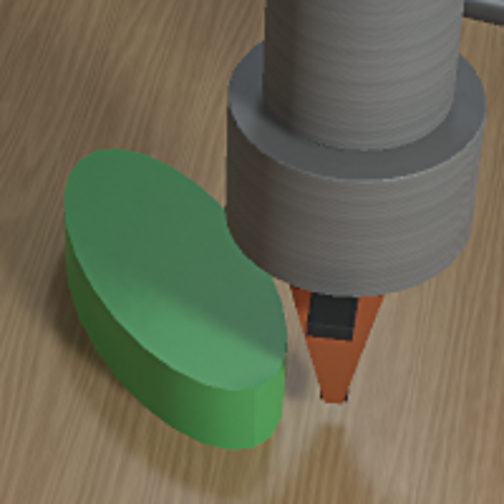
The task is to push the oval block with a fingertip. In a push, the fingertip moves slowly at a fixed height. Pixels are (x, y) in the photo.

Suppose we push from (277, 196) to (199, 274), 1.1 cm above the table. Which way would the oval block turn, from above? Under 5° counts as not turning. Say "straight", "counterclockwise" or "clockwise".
straight
